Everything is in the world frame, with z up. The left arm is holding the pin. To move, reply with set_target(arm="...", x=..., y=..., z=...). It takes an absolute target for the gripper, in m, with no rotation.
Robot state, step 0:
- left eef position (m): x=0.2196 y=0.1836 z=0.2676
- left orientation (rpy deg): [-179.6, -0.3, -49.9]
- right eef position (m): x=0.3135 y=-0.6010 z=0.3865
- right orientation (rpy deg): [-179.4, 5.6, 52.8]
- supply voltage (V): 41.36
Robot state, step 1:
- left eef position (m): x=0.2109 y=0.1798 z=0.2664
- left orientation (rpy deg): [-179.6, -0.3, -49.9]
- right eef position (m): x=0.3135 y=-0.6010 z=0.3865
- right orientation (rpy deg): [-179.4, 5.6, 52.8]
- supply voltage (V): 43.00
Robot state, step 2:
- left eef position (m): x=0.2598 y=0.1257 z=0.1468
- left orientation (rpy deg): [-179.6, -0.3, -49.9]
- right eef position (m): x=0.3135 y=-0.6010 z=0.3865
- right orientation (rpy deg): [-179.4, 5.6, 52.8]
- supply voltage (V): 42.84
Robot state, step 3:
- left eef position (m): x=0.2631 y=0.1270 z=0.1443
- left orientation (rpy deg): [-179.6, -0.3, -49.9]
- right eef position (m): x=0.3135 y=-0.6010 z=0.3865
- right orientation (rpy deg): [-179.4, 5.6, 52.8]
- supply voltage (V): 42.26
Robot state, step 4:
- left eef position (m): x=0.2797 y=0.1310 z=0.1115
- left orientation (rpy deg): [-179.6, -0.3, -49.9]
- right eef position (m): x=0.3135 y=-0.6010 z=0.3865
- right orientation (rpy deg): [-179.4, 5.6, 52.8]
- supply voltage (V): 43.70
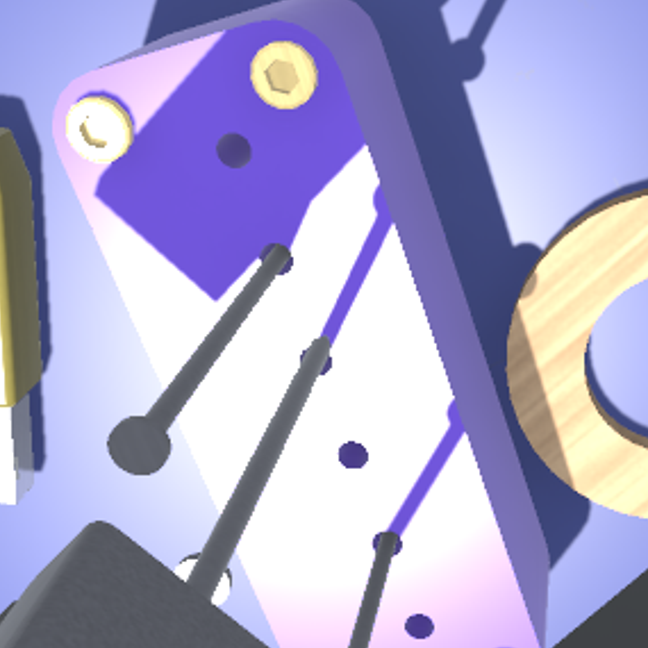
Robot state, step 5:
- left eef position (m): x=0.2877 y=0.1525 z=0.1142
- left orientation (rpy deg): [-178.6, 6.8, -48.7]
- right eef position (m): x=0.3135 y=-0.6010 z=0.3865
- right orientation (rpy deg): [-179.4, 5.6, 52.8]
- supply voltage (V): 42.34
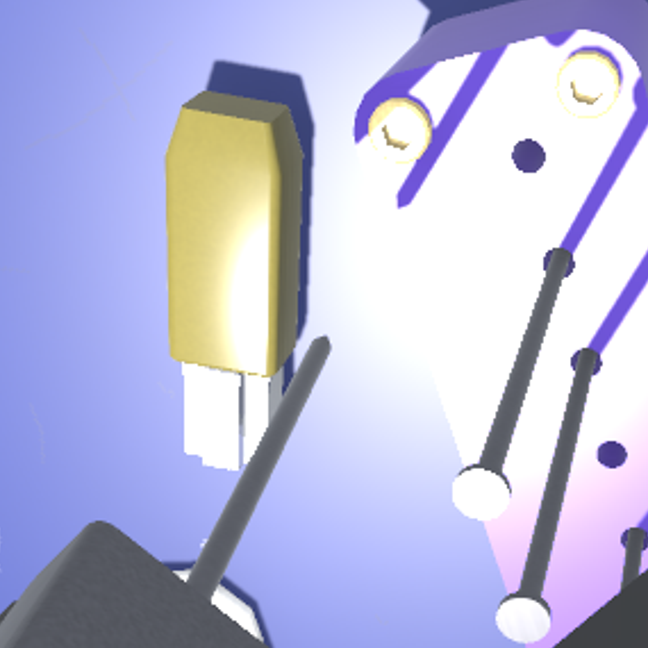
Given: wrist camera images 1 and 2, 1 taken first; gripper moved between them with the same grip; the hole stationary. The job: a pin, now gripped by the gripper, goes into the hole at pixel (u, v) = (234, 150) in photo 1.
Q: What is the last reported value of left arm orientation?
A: [-178.6, 6.8, -48.7]
